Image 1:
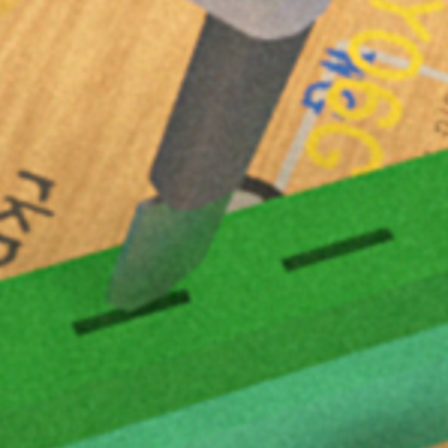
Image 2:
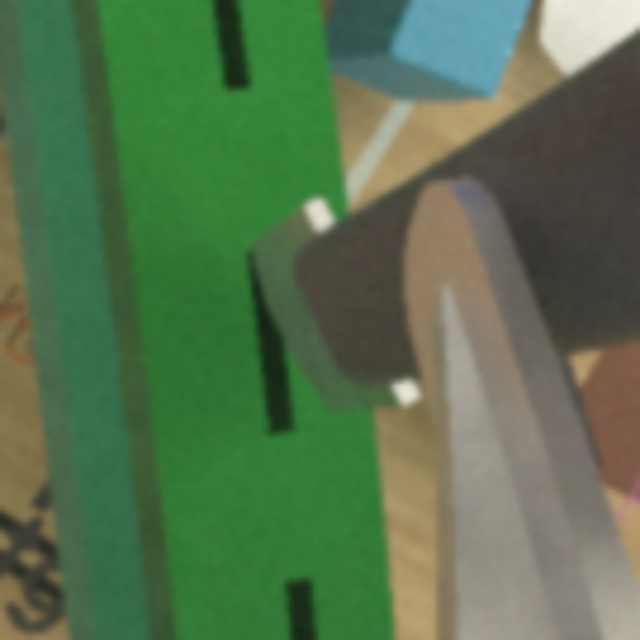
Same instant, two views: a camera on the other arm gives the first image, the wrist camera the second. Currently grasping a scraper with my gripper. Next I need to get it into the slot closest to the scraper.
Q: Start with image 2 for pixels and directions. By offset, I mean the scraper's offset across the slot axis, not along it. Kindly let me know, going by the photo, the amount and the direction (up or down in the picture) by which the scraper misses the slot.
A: Up, 3 mm
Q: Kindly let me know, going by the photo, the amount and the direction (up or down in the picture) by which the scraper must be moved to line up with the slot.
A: Down, 3 mm
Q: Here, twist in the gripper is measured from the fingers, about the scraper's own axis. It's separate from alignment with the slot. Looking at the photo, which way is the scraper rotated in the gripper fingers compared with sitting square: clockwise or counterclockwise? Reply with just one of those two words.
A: counterclockwise
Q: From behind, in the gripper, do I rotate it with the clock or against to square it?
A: with
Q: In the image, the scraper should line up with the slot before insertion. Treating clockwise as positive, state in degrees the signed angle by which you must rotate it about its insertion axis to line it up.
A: +15°
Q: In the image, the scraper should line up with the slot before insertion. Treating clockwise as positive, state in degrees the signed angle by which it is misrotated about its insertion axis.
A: -15°
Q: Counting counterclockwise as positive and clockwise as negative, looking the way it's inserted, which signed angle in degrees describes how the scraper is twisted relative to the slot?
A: 15°
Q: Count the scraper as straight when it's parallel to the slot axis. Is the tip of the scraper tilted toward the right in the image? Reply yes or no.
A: yes
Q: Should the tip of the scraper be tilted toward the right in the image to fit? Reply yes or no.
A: no
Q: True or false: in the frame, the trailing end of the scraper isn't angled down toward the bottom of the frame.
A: True
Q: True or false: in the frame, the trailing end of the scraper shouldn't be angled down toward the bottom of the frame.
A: False
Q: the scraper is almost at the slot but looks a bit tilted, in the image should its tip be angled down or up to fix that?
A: its tip should be angled up.
